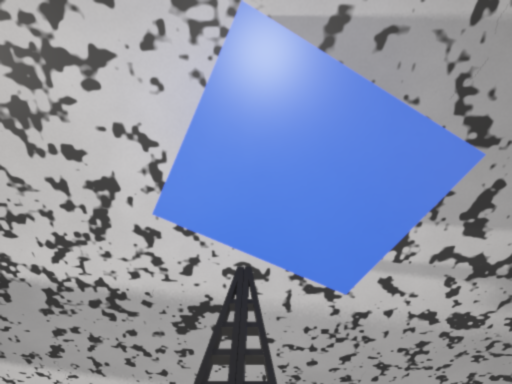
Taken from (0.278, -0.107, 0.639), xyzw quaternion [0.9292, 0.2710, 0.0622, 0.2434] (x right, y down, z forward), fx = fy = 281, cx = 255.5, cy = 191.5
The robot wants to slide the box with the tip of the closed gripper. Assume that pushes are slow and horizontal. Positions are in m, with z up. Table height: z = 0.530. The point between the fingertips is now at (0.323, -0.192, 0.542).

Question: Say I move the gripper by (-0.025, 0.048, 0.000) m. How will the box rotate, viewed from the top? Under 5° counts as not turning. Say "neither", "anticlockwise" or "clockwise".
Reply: clockwise
